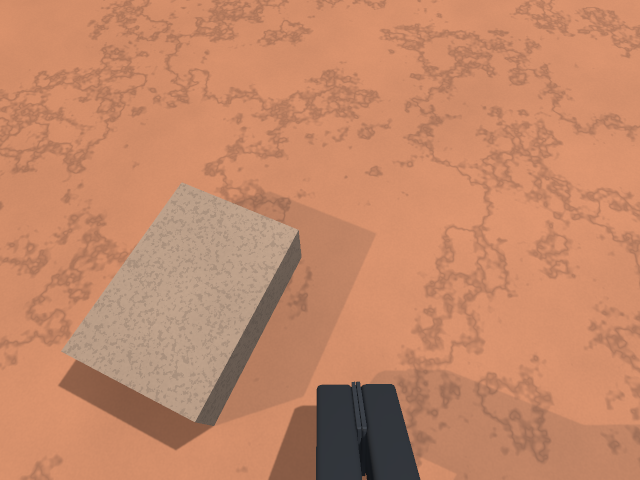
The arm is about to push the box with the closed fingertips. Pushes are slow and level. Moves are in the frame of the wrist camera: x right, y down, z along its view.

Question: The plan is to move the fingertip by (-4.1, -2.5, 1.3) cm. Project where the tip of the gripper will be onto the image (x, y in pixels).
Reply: (227, 312)

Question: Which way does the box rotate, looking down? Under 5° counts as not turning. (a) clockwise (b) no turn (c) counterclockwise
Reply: b
